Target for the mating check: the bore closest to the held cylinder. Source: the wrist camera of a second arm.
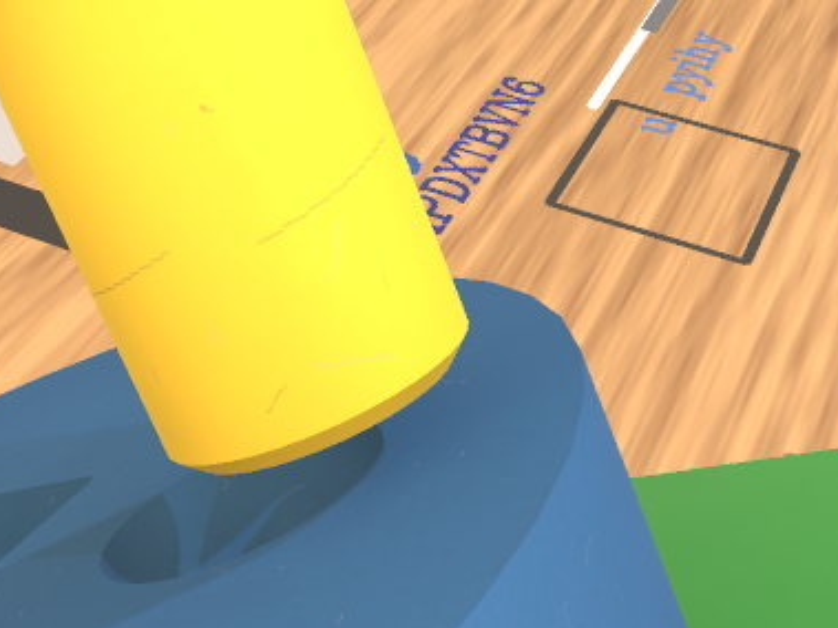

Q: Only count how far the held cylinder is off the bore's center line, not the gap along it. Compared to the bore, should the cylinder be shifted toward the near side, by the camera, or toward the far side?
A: Toward the far side, 2.3 mm.
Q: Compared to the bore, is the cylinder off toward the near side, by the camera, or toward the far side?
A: Toward the near side, 2.3 mm.
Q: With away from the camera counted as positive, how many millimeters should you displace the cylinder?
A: 2.3 mm
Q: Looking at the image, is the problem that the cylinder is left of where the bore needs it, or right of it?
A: It's right of it.
